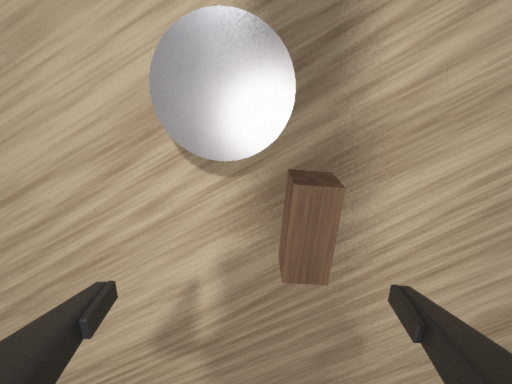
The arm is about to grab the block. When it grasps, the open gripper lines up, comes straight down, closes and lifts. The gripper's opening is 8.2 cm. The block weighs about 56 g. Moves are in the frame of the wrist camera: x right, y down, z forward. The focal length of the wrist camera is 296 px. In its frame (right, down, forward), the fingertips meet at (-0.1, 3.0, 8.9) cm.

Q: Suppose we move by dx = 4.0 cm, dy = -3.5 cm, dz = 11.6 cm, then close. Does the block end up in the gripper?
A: Yes

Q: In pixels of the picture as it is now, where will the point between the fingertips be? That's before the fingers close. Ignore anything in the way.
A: (312, 184)

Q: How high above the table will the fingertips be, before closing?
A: 2.1 cm
